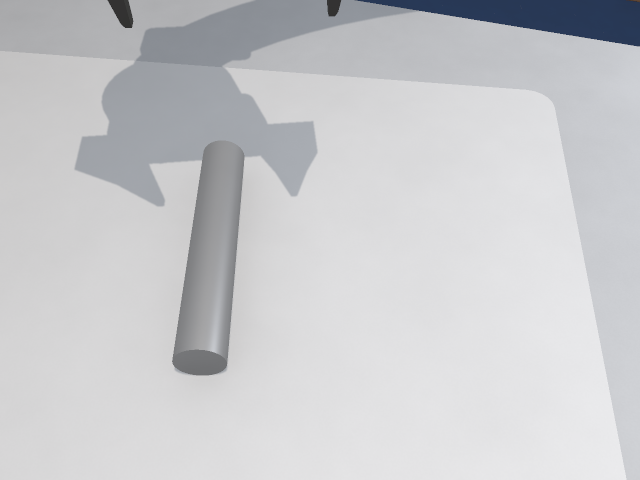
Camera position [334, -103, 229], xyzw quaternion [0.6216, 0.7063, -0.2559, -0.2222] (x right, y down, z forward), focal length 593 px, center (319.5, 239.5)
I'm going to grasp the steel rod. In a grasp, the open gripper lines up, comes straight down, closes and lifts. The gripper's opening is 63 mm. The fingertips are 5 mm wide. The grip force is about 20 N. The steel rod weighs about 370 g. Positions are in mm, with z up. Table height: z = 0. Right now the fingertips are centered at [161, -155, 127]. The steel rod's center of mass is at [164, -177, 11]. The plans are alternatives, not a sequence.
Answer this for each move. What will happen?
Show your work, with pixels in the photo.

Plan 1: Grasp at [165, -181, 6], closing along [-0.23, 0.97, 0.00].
Open fingertips: [140, 257] and [272, 247]
Their height above the table: 6 mm
Way in: clear.
The fingers overlap it by 16 mm from their tips.
Width at the pads: 21 mm
Once gripped, the pads press on it head-on.
Weight: about 370 g
Center of mass: [213, 245], 1 mm horizontally from the middle of where it's gripped
The pads can hold that.
Answer: It's held firmly, and lifts cleanly.

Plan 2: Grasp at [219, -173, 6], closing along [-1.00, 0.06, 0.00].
Open fingertips: [166, 425] and [214, 293]
Their height above the table: 6 mm
Way in: a finger hits the steel rod at [205, 271].
Answer: A finger hits the steel rod on the way in.

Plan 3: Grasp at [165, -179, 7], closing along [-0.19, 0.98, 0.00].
Open fingertips: [143, 253] and [275, 247]
Their height above the table: 7 mm
Way in: clear.
The fingers overlap it by 15 mm from their tips.
Width at the pads: 21 mm
Once gripped, the pads press on it head-on.
Weight: about 370 g
Center of mass: [213, 245], 1 mm horizontally from the middle of where it's gripped
The pads can hold that.
Answer: It's held firmly, and lifts cleanly.

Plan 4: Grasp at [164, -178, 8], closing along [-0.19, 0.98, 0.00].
Open fingertips: [147, 252] and [279, 246]
Their height above the table: 8 mm
Way in: clear.
The fingers overlap it by 14 mm from their tips.
Width at the pads: 21 mm
Once gripped, the pads press on it head-on.
Weight: about 370 g
Center of mass: [213, 245], 0 mm horizontally from the middle of where it's gripped
The pads can hold that.
Answer: It's held firmly, and lifts cleanly.

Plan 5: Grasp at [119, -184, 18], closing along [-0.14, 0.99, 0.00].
Open fingertips: [158, 169] and [281, 167]
Their height above the table: 18 mm
Way in: clear.
The fingers overlap it by 5 mm from their tips.
They meet a corner or a slope.
That's too steep for friction to hold.
Answer: It slips out of the fingers as they lift.

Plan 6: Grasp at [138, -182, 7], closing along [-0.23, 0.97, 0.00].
Open fingertips: [155, 213] and [280, 204]
Their height above the table: 7 mm
Way in: clear.
The fingers overlap it by 15 mm from their tips.
Width at the pads: 21 mm
Once gripped, the pads press on it head-on.
Weight: about 370 g
Center of mass: [213, 245], 27 mm horizontally from the middle of where it's gripped
The pads can hold that.
Answer: It's held firmly, and lifts cleanly.
